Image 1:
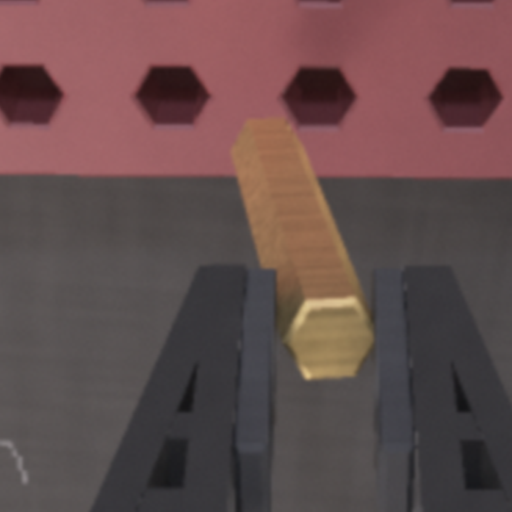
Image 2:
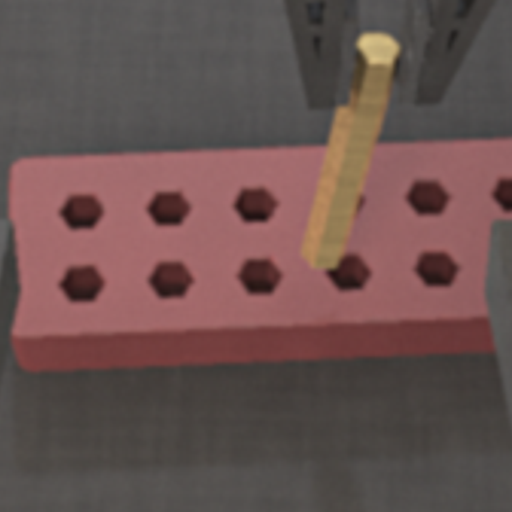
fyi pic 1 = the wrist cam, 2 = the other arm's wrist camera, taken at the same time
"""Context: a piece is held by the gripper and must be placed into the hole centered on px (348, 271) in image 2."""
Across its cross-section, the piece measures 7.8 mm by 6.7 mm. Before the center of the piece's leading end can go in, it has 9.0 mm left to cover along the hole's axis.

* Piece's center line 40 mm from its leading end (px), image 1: (315, 292)
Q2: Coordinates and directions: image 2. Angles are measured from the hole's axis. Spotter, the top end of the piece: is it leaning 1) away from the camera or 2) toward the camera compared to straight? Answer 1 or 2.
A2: 1
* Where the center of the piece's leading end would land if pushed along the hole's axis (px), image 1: (269, 107)
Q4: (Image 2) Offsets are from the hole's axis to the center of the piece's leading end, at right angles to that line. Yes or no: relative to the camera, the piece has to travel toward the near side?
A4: No
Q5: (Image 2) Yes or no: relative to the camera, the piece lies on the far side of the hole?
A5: No
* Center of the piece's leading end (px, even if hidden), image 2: (321, 255)
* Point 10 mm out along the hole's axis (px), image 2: (352, 245)
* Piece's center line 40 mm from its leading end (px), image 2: (365, 93)
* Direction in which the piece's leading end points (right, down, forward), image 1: [-0.13, -0.39, 0.91]
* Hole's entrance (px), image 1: (319, 98)
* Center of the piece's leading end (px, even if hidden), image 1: (266, 147)
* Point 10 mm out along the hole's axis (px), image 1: (318, 143)
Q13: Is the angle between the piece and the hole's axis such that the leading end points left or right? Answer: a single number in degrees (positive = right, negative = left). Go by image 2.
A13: -5
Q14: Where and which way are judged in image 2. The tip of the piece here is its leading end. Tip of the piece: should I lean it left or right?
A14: Right.
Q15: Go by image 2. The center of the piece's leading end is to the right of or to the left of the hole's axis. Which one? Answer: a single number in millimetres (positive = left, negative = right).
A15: 5.2
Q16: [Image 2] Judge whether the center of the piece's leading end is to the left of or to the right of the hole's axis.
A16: Left
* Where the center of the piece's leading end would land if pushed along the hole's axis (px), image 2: (319, 278)
